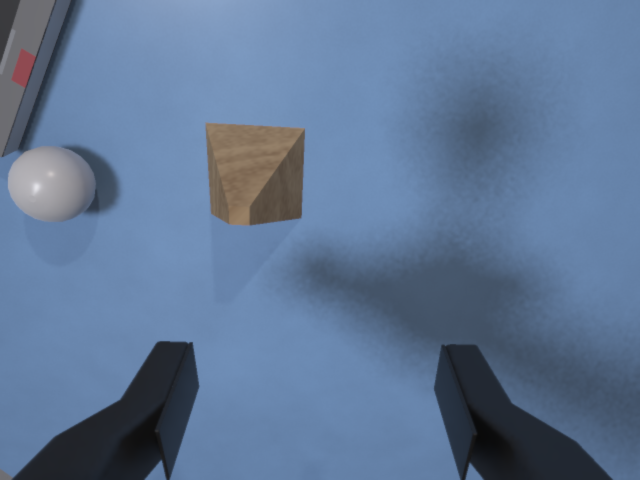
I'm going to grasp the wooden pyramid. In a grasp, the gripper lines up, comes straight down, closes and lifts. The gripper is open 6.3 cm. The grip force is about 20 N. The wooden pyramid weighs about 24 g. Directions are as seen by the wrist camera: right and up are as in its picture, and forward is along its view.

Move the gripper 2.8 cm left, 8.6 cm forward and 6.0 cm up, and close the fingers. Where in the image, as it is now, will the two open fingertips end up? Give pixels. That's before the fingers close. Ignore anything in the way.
(185, 179) and (325, 180)

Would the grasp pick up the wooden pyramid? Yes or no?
Yes
